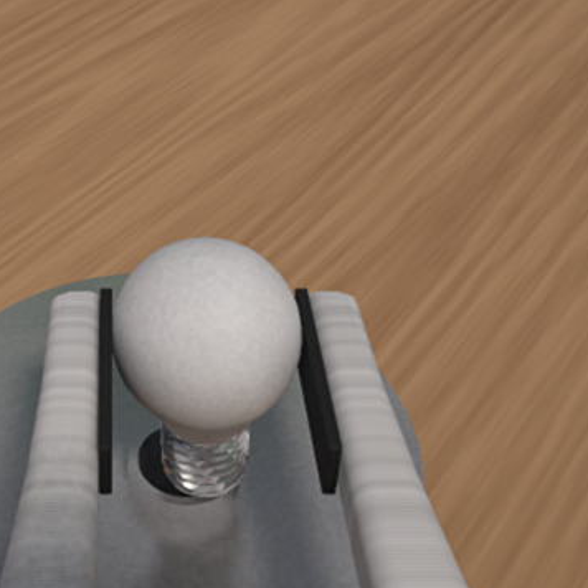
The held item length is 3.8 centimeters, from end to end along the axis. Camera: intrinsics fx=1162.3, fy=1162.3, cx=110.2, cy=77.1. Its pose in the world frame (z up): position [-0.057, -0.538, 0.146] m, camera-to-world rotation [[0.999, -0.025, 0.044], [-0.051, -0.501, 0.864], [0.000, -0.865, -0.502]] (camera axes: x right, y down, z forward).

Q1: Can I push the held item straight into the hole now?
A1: Not yet. Swing the held item's rear end 7 degrees away from the viewer, pivoting on its bottom. Move the held item 2.9 mm to the left and 1.9 mm away from the viewer. Then guide it straight in.

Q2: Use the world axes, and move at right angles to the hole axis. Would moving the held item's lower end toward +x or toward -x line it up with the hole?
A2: -x

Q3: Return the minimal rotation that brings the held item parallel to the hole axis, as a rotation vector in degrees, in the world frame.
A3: [-6, 3, 0]

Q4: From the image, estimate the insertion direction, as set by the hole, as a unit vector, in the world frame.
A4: [0.00, 0.00, -1.00]
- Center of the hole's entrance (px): [183, 459]
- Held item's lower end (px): [204, 461]
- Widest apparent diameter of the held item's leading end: 84 px
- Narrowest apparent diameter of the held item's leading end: 72 px
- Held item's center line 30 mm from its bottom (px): [205, 312]
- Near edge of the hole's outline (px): [181, 496]
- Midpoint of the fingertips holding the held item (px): [202, 309]
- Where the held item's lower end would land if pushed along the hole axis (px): [204, 471]
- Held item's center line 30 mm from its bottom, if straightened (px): [214, 292]
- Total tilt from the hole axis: 7 degrees
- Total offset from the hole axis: 3.4 mm
